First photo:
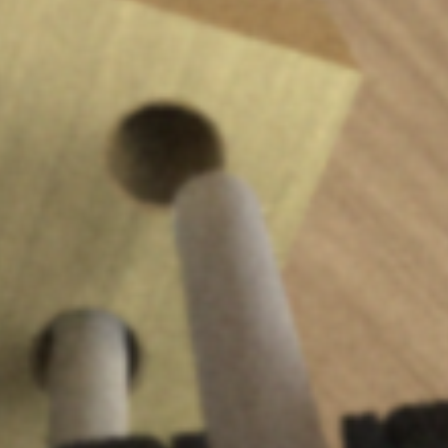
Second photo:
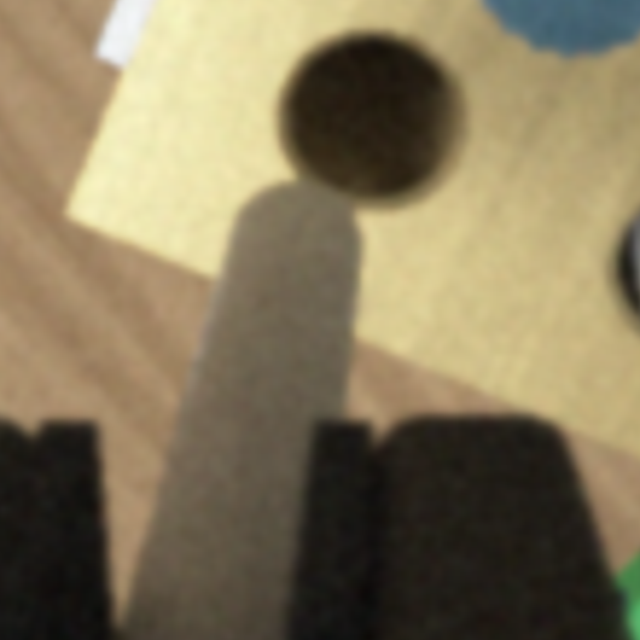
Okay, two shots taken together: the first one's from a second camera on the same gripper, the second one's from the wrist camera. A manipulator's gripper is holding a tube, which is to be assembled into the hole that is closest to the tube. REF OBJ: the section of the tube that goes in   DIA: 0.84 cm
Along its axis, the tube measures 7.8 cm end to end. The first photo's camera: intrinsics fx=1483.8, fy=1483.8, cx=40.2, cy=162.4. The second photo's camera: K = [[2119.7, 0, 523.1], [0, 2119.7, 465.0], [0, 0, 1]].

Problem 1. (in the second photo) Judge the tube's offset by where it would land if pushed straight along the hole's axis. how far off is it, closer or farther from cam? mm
farther, 1.9 mm
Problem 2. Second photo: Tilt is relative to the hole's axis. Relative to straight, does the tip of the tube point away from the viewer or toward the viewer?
away
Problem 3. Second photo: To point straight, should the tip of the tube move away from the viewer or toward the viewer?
toward
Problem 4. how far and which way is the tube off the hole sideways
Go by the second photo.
4.1 mm left
